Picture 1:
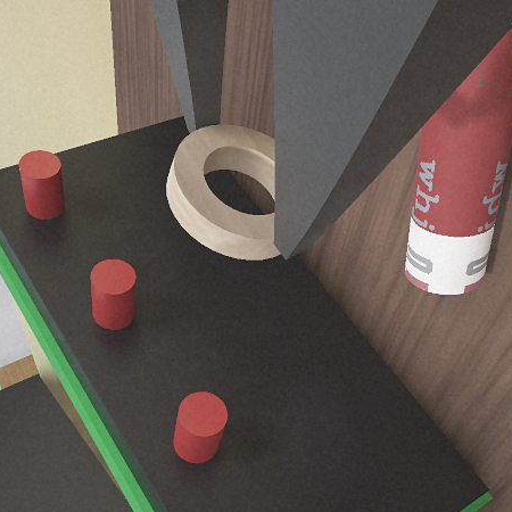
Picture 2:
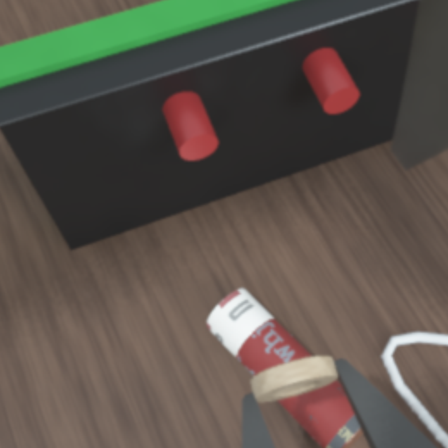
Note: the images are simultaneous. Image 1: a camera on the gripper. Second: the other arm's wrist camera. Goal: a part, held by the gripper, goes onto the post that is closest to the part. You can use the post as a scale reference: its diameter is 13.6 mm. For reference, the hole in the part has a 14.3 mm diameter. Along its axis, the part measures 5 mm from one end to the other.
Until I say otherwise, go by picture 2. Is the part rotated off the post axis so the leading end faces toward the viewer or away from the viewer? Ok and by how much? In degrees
Toward, 6 deg

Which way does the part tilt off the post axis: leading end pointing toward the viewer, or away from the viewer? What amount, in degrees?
Toward, 6 deg

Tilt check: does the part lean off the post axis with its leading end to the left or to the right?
Right

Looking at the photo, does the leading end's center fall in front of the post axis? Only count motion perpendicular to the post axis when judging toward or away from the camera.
Yes

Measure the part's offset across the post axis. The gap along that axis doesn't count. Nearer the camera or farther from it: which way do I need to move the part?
Farther from it.

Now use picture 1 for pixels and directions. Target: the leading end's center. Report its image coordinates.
(236, 202)

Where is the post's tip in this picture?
(203, 413)

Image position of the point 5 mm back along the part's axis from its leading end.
(246, 181)

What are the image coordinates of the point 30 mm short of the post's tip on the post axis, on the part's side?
(216, 358)

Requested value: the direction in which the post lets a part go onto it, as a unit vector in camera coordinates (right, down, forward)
[-0.16, 0.53, 0.84]

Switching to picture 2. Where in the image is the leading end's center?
(291, 369)

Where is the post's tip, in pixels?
(198, 147)

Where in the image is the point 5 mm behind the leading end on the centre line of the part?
(296, 387)

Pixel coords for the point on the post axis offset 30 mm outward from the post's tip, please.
(228, 219)

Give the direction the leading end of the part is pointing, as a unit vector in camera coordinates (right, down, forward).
[-0.26, -0.87, 0.41]

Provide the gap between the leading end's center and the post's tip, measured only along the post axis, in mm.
83 mm

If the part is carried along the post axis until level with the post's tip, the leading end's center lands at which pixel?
(198, 140)

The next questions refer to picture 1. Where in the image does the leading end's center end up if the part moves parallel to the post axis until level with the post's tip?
(190, 419)

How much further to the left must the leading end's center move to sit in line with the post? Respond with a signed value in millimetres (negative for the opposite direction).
-3

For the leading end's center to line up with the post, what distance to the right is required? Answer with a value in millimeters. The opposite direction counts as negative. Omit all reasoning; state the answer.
3
